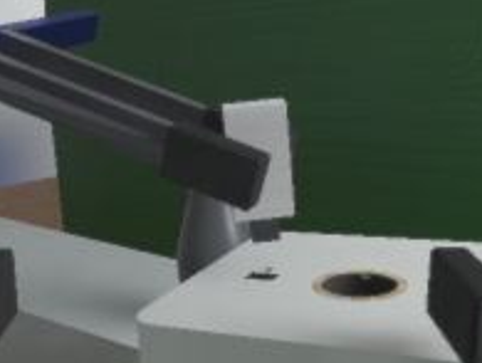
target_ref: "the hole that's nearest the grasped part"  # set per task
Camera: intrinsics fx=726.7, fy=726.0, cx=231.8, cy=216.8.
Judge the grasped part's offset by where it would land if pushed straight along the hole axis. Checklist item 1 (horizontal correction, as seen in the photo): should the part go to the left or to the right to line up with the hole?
Left
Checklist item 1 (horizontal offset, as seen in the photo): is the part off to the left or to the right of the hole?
Right
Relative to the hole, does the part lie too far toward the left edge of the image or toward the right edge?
It lies too far toward the right edge.
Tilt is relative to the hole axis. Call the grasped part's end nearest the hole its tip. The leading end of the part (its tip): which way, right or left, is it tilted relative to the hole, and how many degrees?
Right, 2°
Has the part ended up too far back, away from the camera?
Yes
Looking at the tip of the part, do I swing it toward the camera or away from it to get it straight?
Toward
